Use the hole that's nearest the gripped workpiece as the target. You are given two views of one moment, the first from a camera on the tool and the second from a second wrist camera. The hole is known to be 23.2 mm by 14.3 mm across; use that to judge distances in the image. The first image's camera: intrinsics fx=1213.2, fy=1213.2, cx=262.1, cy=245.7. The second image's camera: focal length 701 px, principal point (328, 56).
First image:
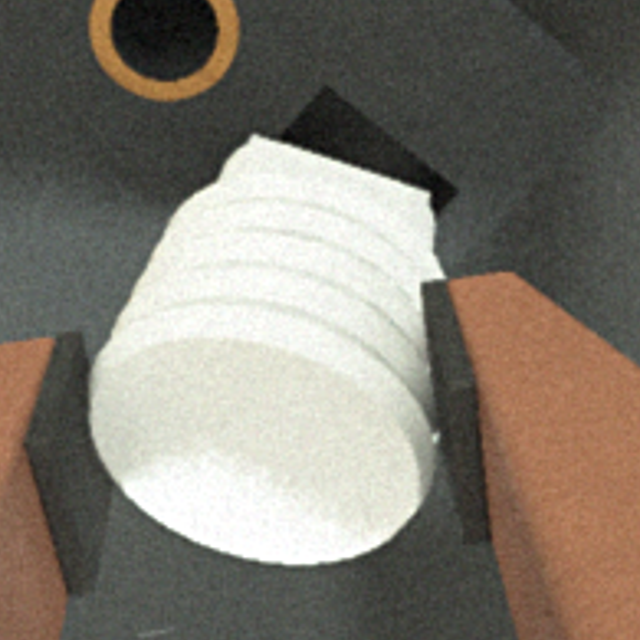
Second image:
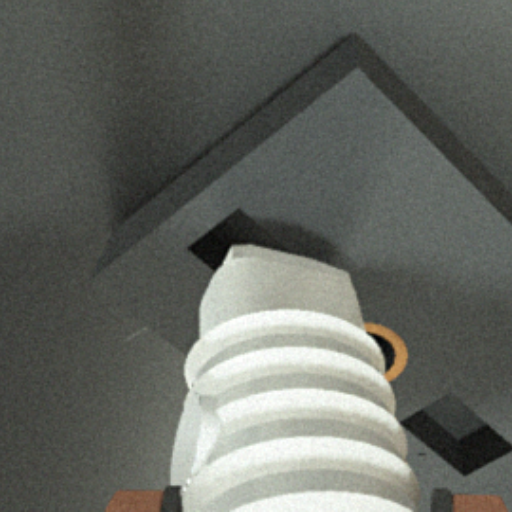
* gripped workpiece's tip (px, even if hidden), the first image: (329, 193)
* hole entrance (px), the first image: (357, 178)
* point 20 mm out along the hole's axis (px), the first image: (371, 252)
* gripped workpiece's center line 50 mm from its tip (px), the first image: (262, 422)
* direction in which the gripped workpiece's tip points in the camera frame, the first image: [0.17, -0.46, 0.87]
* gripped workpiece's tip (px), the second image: (274, 267)
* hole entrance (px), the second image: (255, 265)
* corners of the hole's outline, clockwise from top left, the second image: (186, 248), (239, 207), (324, 281), (271, 318)
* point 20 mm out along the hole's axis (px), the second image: (241, 347)
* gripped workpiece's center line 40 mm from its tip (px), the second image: (300, 470)
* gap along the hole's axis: 1.5 mm
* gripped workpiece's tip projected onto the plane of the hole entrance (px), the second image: (275, 261)
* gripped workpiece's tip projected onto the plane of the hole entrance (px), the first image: (329, 188)
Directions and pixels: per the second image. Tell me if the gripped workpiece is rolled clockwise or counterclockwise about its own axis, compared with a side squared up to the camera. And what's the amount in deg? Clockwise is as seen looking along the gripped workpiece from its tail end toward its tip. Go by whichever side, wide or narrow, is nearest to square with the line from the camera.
clockwise, 28 deg
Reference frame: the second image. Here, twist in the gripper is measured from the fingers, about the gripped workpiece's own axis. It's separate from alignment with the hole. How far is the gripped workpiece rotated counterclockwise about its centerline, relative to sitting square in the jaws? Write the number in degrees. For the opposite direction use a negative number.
-25
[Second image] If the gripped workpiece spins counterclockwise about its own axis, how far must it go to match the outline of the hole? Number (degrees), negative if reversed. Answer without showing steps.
-24
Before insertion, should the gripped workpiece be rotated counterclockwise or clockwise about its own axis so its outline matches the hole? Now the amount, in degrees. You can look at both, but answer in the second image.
clockwise, 24 deg
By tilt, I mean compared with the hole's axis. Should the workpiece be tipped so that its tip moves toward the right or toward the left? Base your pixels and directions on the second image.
Its tip should move toward the right.
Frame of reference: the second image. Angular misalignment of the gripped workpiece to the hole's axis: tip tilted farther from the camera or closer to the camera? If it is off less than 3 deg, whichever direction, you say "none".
none
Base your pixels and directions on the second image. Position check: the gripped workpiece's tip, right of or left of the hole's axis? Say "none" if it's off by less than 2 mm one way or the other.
right
